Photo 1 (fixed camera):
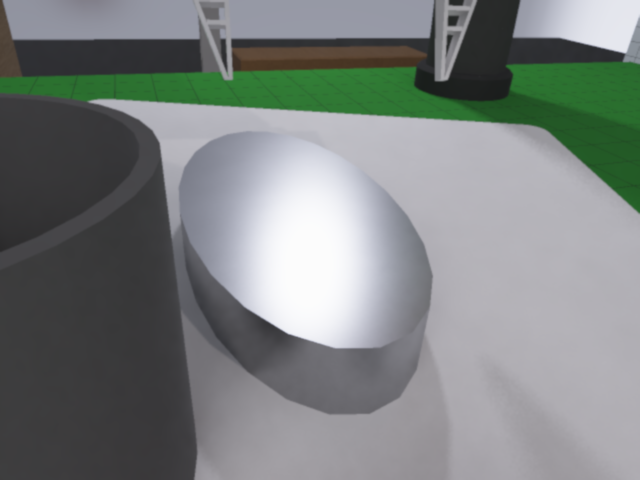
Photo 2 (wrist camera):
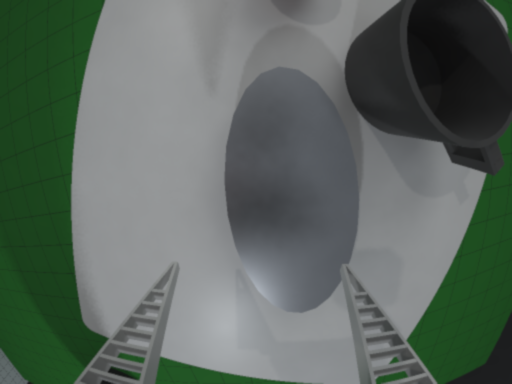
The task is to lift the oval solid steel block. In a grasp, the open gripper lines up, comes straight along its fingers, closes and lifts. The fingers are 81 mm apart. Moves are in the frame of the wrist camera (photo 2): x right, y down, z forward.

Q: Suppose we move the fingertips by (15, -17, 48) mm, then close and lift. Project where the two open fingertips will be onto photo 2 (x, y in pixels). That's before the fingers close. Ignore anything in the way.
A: (219, 221) and (340, 222)

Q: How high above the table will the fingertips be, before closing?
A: 16 mm

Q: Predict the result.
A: A finger hits the oval solid steel block on the way in.

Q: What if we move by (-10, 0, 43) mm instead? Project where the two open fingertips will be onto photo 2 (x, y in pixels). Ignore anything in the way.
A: (181, 247) and (305, 250)

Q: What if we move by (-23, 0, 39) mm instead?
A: (162, 247) and (287, 251)
